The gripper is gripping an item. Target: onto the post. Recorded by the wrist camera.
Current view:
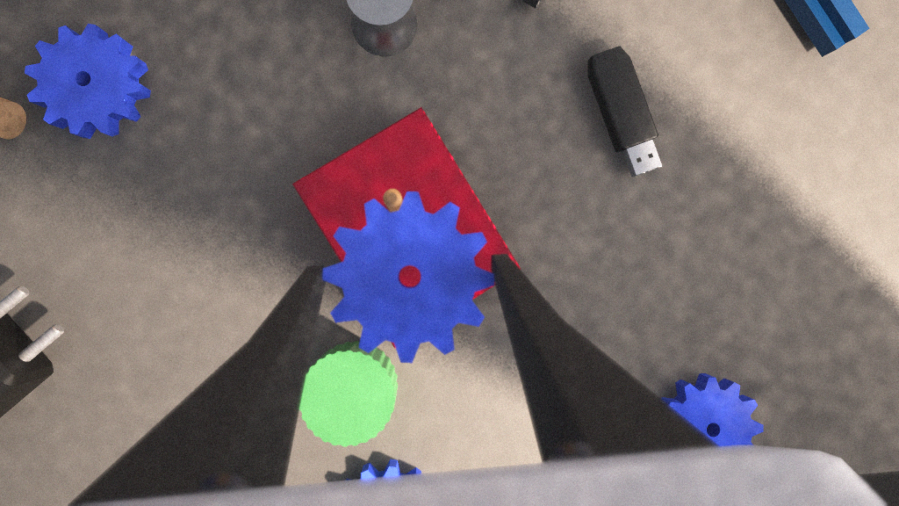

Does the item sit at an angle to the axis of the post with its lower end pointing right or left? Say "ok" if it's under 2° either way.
ok

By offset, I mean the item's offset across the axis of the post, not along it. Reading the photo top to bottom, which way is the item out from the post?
Toward the bottom

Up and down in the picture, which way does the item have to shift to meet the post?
Up

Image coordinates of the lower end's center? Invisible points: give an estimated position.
(410, 276)

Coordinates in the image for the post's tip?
(392, 197)

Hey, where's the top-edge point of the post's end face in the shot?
(392, 192)

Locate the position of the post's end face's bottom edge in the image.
(392, 202)

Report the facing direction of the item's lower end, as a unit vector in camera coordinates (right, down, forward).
[-0.06, 0.02, 1.00]

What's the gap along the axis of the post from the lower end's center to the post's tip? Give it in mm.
Can't tell exactly from nearly end-on: about 0 to 10 mm. A look from the side would help.

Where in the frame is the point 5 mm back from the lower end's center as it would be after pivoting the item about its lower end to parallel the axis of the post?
(409, 276)

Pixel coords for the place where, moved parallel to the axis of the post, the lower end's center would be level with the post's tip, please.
(410, 275)
